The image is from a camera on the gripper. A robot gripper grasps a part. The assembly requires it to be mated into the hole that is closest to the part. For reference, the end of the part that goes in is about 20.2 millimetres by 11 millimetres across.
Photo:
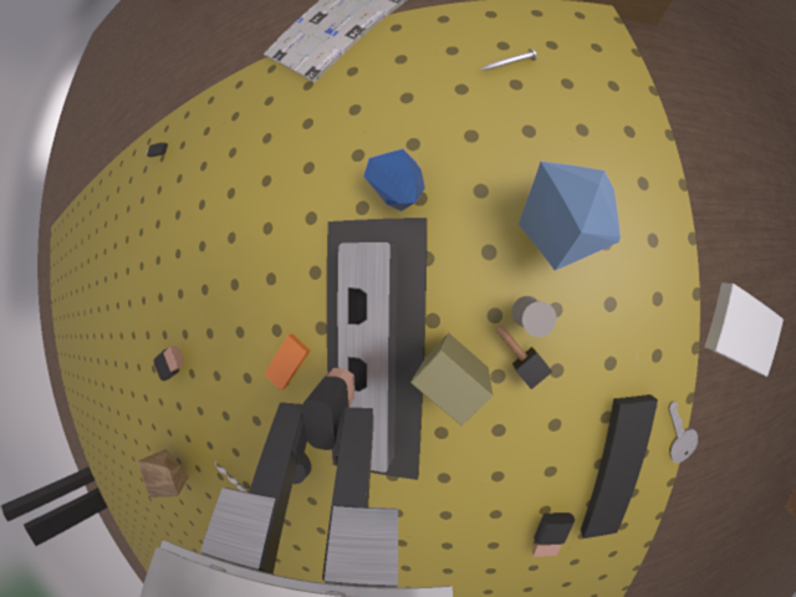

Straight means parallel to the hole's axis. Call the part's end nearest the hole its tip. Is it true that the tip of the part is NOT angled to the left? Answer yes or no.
no
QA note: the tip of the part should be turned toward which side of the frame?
Right
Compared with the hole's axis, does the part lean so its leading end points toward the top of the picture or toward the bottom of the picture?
up
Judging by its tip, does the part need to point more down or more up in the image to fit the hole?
down
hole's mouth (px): (357, 374)
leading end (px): (344, 385)
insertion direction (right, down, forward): [0.23, -0.06, 0.97]
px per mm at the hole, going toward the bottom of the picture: 1.6
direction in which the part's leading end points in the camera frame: [0.13, -0.20, 0.97]
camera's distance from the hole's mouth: 18.8 cm
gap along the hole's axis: 17.3 mm
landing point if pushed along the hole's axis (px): (355, 376)
